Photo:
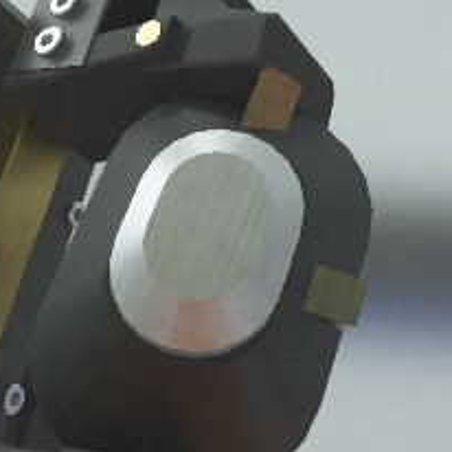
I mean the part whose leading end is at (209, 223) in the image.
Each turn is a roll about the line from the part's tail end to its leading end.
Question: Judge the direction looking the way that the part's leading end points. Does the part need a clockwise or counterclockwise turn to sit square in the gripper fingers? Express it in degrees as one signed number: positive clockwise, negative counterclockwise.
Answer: +6
